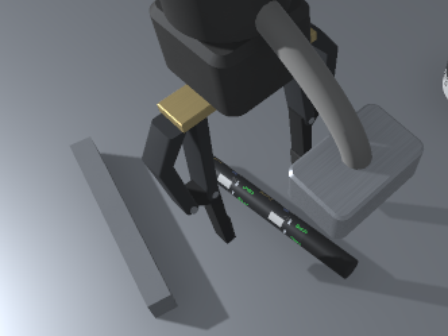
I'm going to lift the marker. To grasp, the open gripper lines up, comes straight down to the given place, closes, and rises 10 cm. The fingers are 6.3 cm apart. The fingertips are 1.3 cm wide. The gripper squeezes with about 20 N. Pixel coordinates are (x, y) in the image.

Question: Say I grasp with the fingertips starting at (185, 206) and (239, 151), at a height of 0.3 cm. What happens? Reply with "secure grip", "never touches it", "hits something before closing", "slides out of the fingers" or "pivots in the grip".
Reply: secure grip
